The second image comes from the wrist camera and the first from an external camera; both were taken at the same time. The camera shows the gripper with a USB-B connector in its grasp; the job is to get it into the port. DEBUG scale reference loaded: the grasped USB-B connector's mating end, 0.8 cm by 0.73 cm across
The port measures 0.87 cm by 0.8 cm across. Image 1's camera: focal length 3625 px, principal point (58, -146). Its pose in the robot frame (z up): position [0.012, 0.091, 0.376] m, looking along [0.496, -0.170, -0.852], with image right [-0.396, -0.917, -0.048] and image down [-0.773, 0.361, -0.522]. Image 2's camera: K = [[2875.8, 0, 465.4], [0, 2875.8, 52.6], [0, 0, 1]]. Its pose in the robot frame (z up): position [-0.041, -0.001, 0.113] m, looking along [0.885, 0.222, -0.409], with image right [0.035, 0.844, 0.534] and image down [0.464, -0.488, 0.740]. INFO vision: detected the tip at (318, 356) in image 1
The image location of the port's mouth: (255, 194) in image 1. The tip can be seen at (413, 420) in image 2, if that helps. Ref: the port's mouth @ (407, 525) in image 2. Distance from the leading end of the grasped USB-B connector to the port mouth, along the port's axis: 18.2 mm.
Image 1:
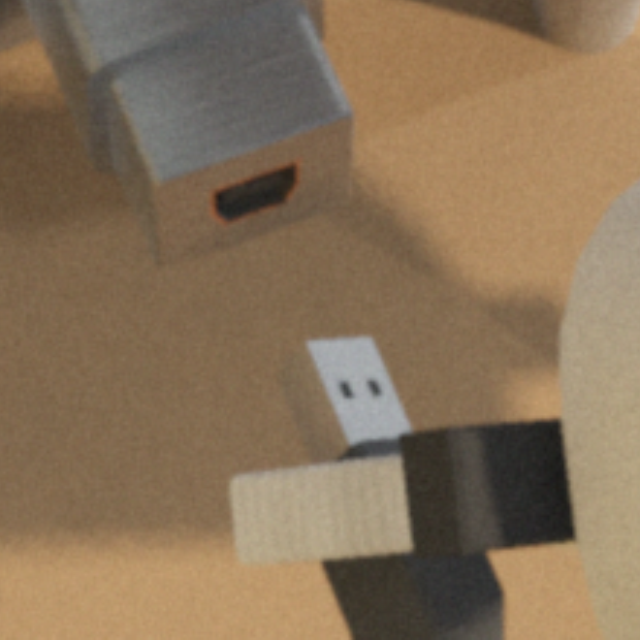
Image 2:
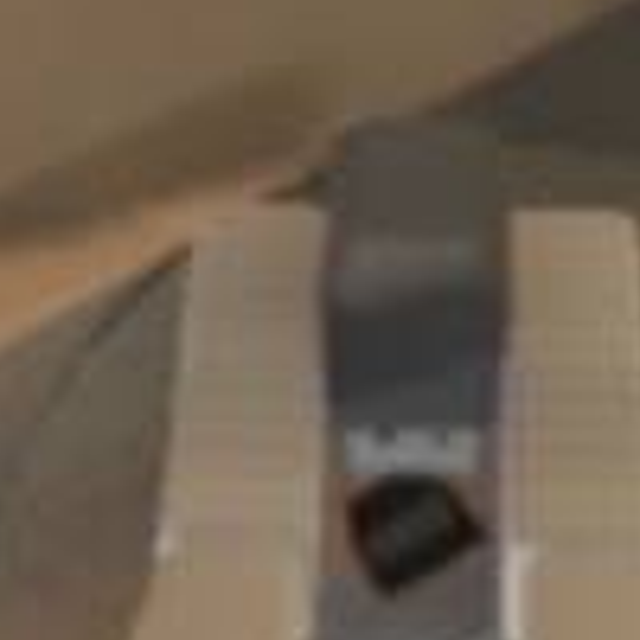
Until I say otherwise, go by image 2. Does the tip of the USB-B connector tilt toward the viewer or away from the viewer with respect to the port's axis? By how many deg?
1° toward
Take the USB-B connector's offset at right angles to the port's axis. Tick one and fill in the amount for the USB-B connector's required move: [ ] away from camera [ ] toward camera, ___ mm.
Toward camera, 0.6 mm
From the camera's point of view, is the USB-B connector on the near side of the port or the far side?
The far side.
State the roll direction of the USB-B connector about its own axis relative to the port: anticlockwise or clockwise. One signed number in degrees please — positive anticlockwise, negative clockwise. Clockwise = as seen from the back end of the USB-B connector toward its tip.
-33
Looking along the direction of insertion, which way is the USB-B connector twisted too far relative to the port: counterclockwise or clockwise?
clockwise
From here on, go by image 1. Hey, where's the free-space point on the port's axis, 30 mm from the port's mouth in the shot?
(373, 460)
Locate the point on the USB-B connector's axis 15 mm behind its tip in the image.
(376, 494)
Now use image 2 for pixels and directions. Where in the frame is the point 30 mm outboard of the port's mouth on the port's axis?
(404, 358)
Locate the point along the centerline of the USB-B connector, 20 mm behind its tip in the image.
(416, 290)
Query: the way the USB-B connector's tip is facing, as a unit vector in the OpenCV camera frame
[-0.02, 0.50, 0.87]
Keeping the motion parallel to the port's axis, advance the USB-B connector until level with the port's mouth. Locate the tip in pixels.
(414, 516)
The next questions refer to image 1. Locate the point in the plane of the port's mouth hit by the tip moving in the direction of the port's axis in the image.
(248, 198)
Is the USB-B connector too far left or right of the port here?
left
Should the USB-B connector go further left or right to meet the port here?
right
